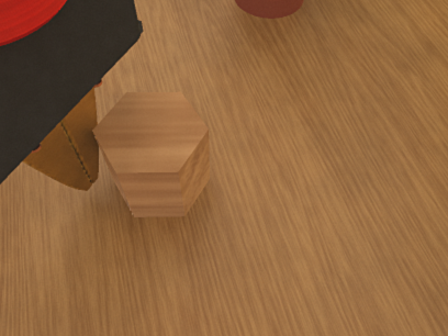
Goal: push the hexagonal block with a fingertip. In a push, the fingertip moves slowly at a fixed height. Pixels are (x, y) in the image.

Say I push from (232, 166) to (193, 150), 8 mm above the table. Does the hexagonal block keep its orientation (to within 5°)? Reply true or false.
false

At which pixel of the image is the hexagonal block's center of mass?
(156, 156)
